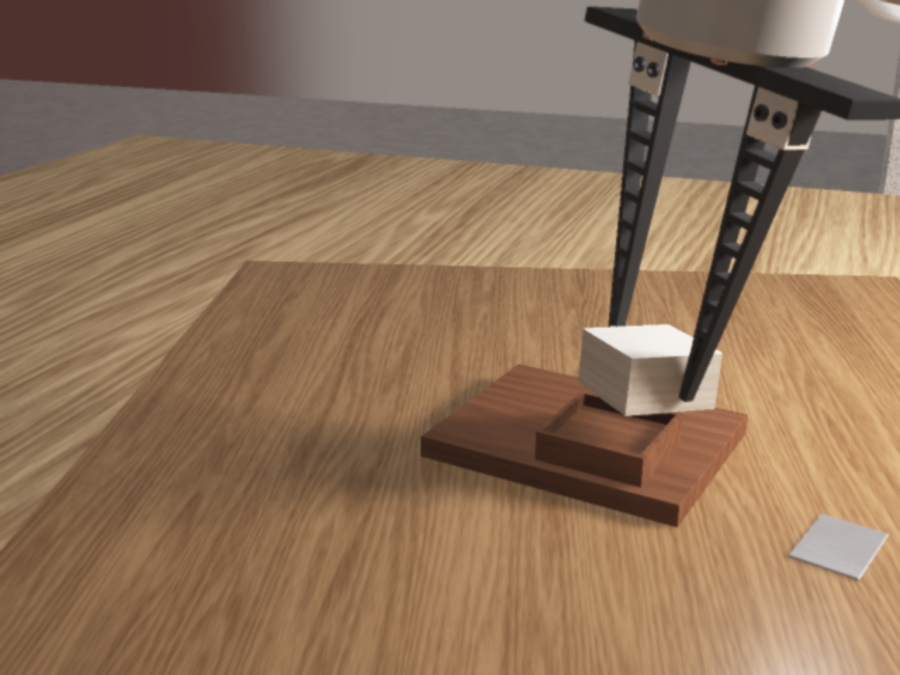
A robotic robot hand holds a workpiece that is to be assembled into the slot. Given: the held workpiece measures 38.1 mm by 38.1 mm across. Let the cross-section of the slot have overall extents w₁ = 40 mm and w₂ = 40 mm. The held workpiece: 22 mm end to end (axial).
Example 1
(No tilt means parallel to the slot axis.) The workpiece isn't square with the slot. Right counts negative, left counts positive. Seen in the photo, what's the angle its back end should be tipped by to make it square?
3°
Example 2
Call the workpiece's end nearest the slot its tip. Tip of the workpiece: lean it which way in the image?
Right
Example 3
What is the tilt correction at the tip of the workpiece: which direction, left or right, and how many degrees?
Right, 3°
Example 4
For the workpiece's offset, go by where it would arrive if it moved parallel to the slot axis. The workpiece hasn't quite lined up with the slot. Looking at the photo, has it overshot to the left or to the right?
It has overshot to the right.
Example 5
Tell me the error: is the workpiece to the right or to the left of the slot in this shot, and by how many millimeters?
To the right, 12.2 millimeters
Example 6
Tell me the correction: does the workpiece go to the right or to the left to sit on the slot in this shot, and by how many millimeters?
To the left, 12.2 millimeters
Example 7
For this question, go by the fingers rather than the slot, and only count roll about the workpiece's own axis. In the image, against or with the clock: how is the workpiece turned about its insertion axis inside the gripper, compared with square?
with the clock
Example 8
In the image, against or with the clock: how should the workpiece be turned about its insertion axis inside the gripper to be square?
against the clock
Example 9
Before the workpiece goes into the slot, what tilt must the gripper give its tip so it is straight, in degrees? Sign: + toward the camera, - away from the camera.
-6°
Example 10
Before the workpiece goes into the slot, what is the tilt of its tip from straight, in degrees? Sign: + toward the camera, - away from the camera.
+6°
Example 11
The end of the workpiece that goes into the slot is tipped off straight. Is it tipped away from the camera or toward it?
toward
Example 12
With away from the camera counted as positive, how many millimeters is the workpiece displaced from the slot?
-2.2 mm
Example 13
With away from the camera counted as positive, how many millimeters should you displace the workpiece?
2.2 mm
